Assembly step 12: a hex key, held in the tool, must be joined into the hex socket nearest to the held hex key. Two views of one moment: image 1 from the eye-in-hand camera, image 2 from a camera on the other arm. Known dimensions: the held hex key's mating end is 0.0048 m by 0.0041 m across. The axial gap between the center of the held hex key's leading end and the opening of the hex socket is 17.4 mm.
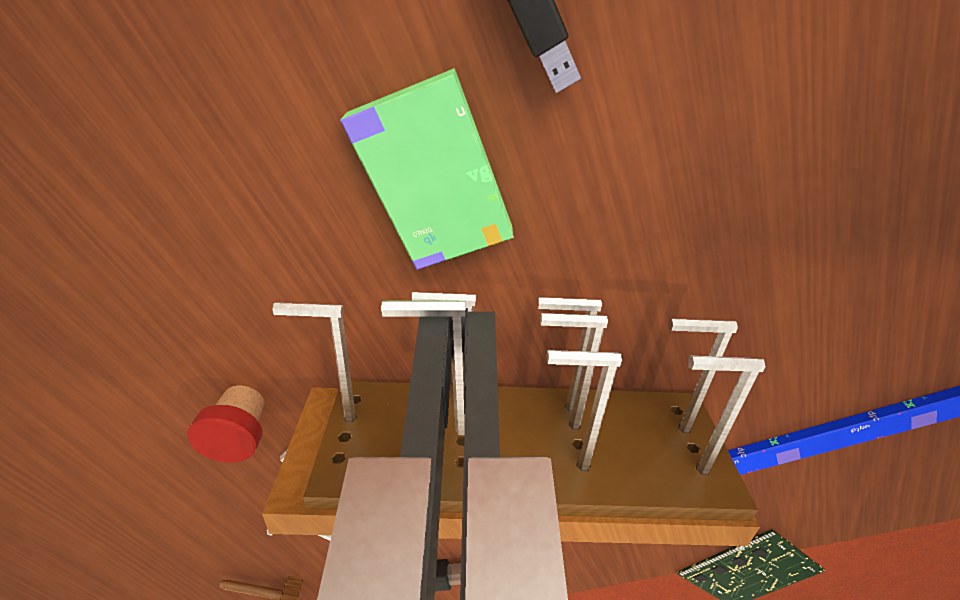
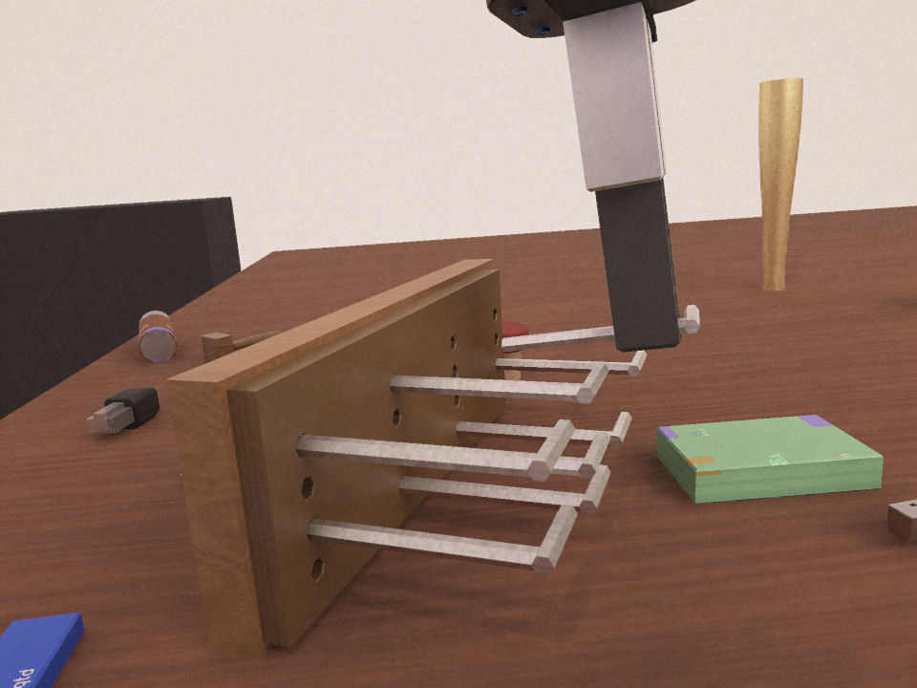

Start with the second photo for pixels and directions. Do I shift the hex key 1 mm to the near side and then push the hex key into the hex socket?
No. Swing the hex key's back end 7.3° toward the bottom of the picture, pivoting on its leading end. Then make that move, and guide it straight in.
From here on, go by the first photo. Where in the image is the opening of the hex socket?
[462, 461]
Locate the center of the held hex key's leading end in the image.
[461, 430]
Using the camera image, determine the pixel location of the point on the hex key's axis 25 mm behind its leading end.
[460, 386]
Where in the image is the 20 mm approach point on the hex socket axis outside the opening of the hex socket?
[463, 426]
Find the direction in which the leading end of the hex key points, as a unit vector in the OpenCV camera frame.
[0.00, 0.75, 0.66]
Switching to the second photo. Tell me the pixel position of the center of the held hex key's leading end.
[502, 344]
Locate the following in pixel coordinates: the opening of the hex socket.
[453, 343]
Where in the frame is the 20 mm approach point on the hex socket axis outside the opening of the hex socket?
[509, 344]
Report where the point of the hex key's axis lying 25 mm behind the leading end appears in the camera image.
[577, 336]
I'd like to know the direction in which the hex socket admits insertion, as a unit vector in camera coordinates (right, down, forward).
[-0.94, -0.02, 0.35]
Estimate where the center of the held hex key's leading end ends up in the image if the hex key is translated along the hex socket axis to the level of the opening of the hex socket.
[453, 343]
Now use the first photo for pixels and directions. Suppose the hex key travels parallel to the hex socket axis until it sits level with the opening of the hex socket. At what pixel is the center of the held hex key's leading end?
[460, 461]
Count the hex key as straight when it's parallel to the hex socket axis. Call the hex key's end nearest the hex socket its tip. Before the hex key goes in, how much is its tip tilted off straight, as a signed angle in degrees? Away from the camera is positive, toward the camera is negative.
+6.8°
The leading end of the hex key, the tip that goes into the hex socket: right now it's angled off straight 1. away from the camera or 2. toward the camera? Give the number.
1
